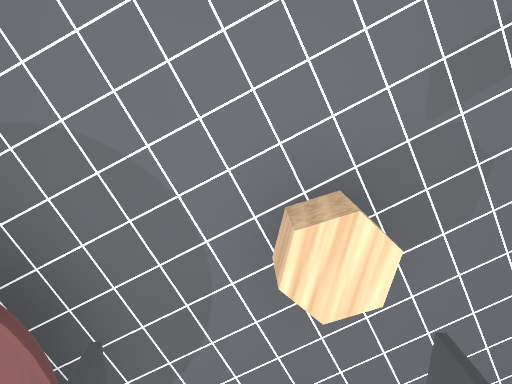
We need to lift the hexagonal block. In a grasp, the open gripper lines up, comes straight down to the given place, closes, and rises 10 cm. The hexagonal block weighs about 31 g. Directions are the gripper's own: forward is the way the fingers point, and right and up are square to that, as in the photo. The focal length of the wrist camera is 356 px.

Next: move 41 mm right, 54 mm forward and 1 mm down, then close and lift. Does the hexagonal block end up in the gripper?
Yes

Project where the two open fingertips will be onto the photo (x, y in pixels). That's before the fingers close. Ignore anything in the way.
(243, 278) and (455, 274)
